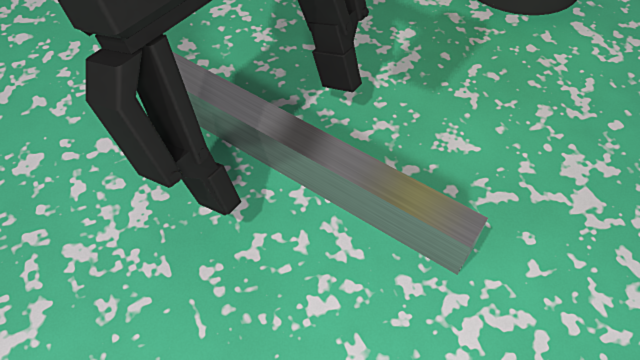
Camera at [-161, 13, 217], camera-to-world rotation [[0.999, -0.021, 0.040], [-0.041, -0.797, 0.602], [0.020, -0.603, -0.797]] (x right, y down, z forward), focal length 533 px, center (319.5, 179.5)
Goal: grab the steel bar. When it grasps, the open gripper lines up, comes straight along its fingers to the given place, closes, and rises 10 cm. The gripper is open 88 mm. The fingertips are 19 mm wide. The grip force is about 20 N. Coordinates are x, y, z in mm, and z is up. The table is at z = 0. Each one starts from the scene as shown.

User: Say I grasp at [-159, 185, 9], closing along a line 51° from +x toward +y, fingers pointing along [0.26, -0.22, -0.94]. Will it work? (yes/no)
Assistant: yes

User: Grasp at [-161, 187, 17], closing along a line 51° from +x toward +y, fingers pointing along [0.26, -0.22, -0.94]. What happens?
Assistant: It's held firmly, and lifts cleanly.

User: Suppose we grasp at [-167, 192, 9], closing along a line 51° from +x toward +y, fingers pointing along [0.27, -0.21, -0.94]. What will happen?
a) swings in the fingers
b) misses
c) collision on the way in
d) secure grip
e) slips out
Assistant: d

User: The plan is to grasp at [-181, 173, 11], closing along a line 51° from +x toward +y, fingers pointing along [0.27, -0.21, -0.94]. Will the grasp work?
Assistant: Yes
